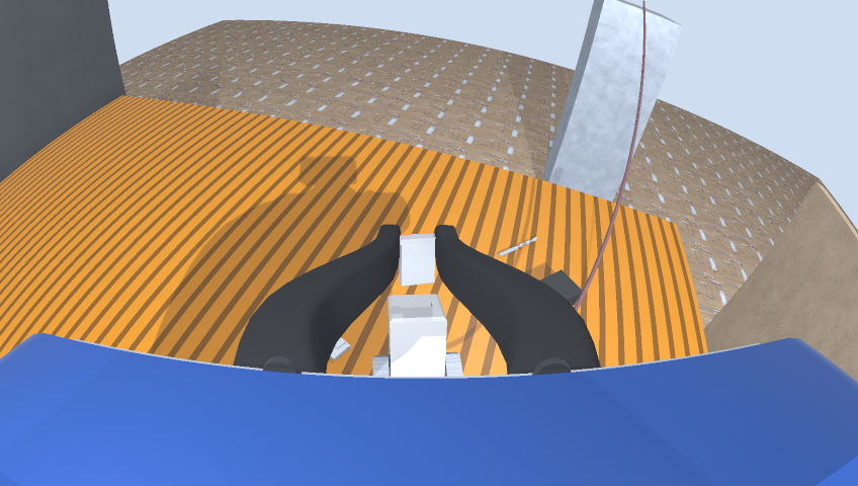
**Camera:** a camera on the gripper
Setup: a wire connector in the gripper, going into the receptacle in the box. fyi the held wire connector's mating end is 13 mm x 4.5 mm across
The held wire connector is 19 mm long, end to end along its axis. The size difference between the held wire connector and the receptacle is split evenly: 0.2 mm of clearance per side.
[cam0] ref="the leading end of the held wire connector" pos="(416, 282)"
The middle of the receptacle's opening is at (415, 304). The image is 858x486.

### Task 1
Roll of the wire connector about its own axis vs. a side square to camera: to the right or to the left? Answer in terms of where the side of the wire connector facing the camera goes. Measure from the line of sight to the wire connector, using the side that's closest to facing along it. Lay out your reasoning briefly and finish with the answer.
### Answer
Across its leading end, its midline runs from (400, 284) to (432, 280)
Square to the camera, that would run from (399, 282) to (433, 282)
So it's rolled about 17° to the right
Answer: right

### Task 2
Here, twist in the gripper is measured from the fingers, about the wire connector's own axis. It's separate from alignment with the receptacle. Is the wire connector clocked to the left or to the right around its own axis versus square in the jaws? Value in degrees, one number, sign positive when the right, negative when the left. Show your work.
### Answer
Across its leading end, its midline runs from (400, 284) to (432, 280)
Square in the fingers, that would run from (399, 282) to (433, 282)
So it's rolled about 16° to the right
Answer: 16

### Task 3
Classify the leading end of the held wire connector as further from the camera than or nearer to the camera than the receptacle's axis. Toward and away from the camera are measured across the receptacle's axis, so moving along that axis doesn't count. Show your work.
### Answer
Leading end at (416, 282), receptacle at (415, 304)
Gap along the axis ≈ 10.8 mm
Pushed straight in, it lands at (416, 307)
Its miss has a component of 2.7 px nearer to the camera
Scale that way ≈ 1.12 px/mm
Offset = 2.7 / 1.12 = 2.4 mm
Answer: nearer
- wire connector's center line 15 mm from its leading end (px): (417, 246)
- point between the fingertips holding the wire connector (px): (417, 238)
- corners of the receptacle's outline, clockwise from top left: (398, 302), (431, 301), (432, 306), (399, 307)
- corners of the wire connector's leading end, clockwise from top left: (398, 282), (430, 278), (434, 283), (401, 286)
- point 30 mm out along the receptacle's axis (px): (416, 233)
